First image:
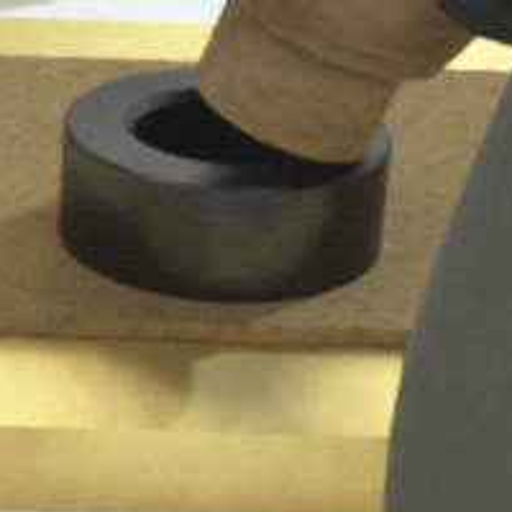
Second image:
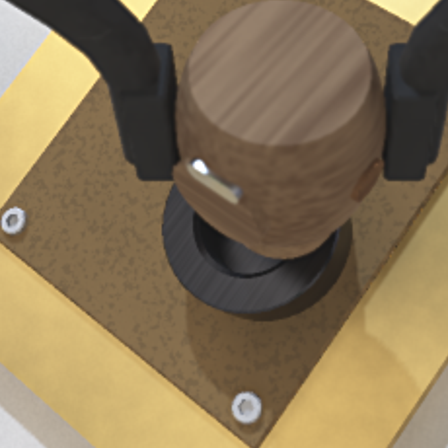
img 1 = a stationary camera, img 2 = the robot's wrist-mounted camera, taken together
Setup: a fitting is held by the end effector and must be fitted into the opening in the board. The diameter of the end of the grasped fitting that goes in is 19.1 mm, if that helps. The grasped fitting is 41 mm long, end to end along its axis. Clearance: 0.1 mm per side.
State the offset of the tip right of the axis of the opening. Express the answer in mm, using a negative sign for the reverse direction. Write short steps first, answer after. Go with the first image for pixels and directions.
Tip at [279, 113], opening at [227, 125]
Gap along the axis ≈ 3.6 mm
Pushed straight in, it lands at [276, 147]
Its miss has a component of 50.2 px right
Scale that way ≈ 9.91 px/mm
Offset = 50.2 / 9.91 = 5.1 mm
Answer: 5.1

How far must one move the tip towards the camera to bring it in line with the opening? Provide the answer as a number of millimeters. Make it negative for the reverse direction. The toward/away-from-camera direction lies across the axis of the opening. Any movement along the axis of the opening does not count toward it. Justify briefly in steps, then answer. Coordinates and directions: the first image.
The first image: tip at [279, 113], opening at [227, 125]
The second image: tip at [282, 211], opening at [248, 219]
Let g be the gap along the axis, d the offset away from the first image's camera, and s the offset to the right in the first image
s ≈ 5.1 mm
In the first image it looks 1.5 mm out along the axis: 0.93 g + 0.36 d = 1.5
In the second image it looks -3.8 mm out along the axis: 0.36 g + 0.93 d - 0.05 s = -3.8
Solving: g = 3.6 mm, d = -5.2 mm
Answer: -5.2

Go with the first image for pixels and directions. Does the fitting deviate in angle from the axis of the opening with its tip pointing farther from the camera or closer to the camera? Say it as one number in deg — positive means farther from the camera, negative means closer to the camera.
0
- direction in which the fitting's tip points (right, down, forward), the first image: [-0.36, 0.78, 0.51]
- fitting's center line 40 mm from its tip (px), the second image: [279, 71]
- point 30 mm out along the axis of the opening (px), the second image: [191, 174]
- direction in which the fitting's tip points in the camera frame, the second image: [0.00, 0.53, 0.85]
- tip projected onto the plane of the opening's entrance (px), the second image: [287, 215]
